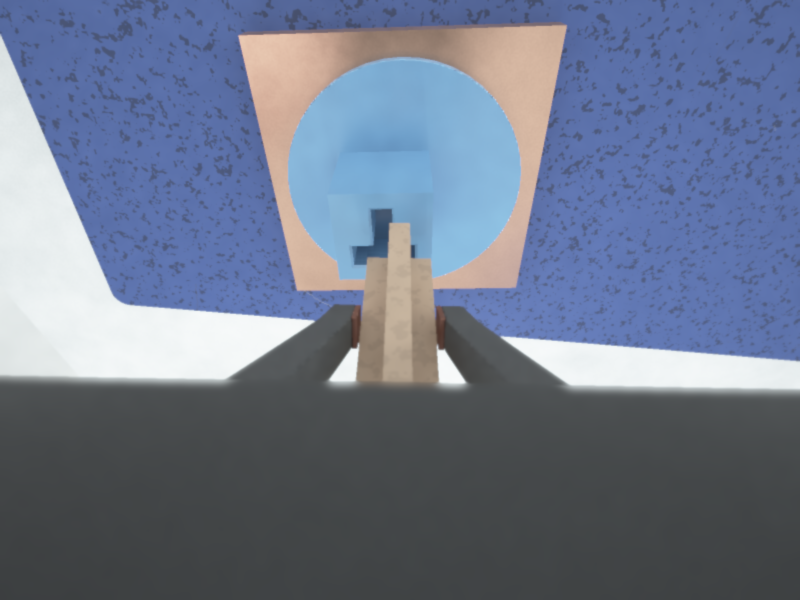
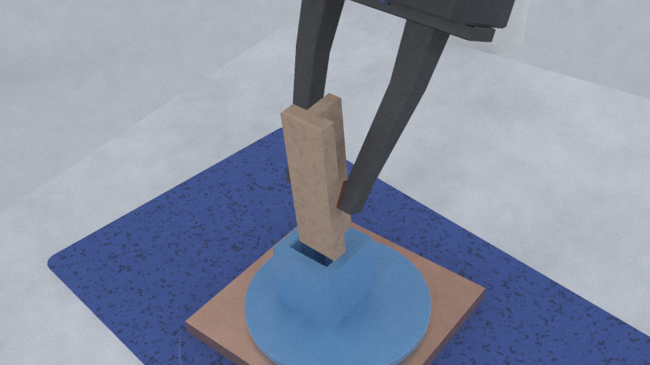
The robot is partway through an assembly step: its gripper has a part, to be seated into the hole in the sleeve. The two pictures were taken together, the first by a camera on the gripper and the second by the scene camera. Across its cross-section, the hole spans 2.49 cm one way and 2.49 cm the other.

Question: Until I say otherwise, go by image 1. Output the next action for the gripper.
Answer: Tilt the part's tail end 5 degrees towards the camera, pivoting on its tip. Turn it 2 degrees counterclockwise, as seen from its tail end. Shift the part 6 mm left. Then slide it straight in.
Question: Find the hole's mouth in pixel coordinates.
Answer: [382, 239]
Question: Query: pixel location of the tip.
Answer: [399, 248]
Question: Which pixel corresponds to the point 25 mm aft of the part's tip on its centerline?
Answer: [398, 294]
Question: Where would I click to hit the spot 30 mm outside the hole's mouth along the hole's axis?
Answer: [379, 287]
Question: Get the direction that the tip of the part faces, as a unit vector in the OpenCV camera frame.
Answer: [0.01, -0.71, 0.70]
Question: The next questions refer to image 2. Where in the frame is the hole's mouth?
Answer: [322, 242]
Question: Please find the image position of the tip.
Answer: [332, 238]
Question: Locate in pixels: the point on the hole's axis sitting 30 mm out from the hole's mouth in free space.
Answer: [321, 200]
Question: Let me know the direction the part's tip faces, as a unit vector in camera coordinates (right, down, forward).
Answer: [0.08, 0.73, 0.68]
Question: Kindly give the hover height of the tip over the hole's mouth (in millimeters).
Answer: 7
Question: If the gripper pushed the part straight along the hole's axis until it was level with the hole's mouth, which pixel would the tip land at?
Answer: [332, 247]
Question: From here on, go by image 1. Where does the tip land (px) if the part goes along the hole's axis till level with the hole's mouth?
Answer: [399, 239]
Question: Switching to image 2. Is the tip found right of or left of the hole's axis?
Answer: Right
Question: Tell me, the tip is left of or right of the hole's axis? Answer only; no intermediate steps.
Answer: Right
